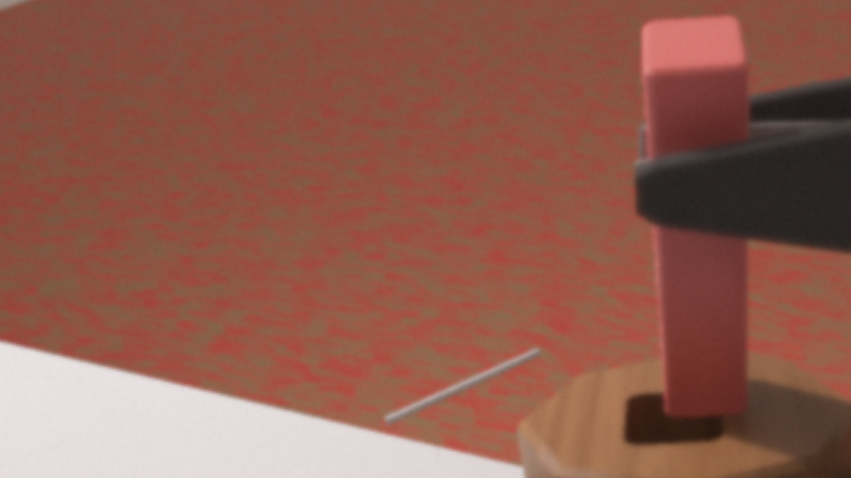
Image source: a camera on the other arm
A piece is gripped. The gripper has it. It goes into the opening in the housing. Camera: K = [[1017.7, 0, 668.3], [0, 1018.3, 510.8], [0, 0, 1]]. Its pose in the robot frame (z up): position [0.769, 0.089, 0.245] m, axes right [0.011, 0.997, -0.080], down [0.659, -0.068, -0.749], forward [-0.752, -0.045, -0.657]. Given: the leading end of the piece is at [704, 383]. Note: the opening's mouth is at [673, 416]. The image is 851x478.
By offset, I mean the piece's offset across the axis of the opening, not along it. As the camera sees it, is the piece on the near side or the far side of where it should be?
the far side
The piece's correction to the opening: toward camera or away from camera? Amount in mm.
Toward camera, 5.4 mm.
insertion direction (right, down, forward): [0.06, 0.88, 0.48]
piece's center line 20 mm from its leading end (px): [699, 231]
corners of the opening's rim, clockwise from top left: [626, 393], [719, 388], [726, 441], [621, 447]
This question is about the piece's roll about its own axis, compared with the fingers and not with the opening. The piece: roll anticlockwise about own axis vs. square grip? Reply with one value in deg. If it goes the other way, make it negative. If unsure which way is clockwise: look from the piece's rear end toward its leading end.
0
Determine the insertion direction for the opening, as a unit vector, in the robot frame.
[0.22, -0.02, -0.98]
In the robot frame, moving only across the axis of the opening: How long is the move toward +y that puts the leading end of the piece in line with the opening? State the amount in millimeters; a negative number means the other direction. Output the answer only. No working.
-3.9
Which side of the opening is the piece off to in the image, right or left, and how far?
Right, 3.9 mm
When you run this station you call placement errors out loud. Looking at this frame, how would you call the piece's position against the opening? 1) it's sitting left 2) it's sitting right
2
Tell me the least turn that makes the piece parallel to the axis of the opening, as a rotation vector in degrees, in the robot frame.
[0, -15, 0]
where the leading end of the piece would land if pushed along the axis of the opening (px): [705, 397]
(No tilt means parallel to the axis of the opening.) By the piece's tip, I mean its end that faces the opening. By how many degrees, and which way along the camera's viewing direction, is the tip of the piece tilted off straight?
15° away from the camera
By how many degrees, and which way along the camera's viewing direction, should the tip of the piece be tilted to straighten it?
15° toward the camera
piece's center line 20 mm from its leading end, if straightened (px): [697, 214]
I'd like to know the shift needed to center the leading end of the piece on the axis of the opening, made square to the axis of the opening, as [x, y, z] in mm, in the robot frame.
[5.3, -3.9, 1.3]
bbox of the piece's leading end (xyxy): [667, 350, 744, 417]
